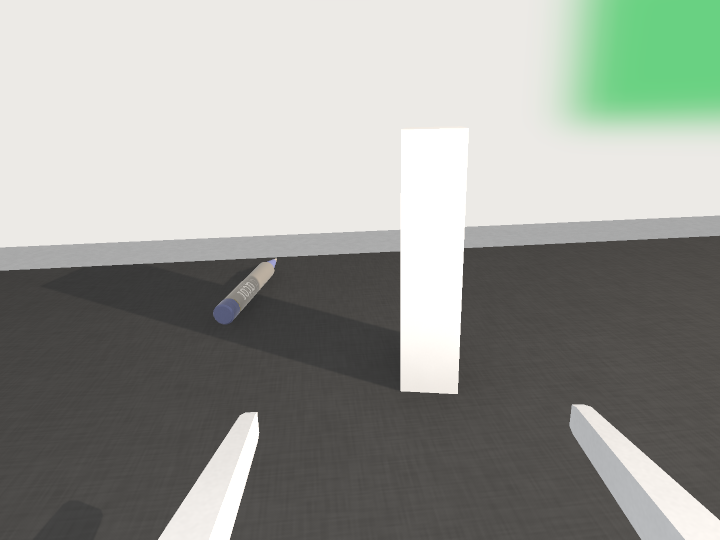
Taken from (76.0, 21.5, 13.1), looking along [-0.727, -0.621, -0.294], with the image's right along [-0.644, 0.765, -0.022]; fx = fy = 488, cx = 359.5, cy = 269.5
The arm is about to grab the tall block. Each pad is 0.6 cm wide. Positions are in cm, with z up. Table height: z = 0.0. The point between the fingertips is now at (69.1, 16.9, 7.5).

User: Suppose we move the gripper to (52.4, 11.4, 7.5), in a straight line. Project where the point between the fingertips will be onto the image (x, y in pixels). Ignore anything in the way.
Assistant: (508, 230)

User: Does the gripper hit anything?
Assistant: Yes

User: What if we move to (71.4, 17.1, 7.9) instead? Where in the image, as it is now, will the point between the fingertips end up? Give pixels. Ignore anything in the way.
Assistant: (344, 471)

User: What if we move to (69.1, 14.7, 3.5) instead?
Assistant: (340, 528)

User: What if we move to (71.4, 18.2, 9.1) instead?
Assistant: (399, 435)

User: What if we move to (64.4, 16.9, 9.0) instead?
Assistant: (517, 284)

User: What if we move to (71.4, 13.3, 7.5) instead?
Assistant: (207, 406)

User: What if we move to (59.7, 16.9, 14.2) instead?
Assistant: (596, 74)

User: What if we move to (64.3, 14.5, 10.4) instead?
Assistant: (441, 219)
